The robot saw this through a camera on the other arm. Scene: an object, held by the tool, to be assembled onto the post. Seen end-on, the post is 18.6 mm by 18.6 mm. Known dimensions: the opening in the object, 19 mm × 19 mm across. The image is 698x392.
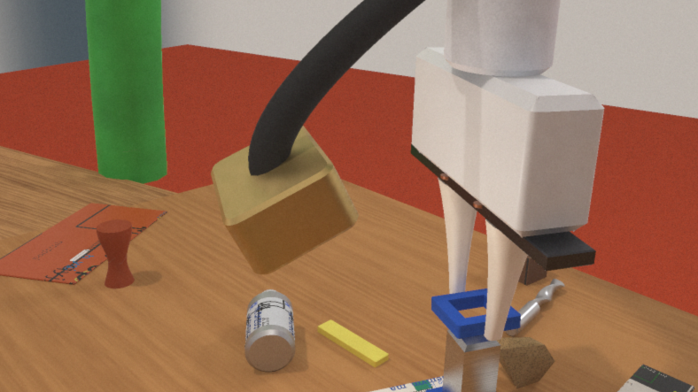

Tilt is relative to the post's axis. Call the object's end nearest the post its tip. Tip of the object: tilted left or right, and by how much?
Right by 3°

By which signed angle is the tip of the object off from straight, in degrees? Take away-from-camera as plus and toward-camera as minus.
-5°

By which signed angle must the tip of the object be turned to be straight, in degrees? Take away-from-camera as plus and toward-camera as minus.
+5°
